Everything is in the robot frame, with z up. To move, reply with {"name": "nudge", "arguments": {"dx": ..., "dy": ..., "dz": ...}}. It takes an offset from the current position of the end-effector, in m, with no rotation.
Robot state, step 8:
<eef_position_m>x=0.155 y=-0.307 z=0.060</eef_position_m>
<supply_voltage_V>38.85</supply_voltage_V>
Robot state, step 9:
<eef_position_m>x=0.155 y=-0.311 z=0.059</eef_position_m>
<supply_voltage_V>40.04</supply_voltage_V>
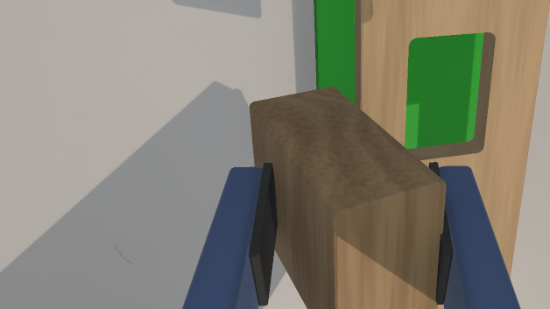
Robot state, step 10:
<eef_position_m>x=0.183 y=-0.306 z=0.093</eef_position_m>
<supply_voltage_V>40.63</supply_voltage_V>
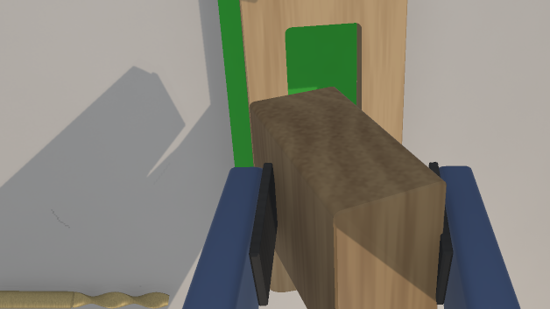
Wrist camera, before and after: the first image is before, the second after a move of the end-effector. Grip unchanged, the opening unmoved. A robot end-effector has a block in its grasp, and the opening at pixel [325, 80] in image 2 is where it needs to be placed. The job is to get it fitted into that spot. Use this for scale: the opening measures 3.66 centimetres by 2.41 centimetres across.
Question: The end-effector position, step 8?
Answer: x=0.155 y=-0.307 z=0.060
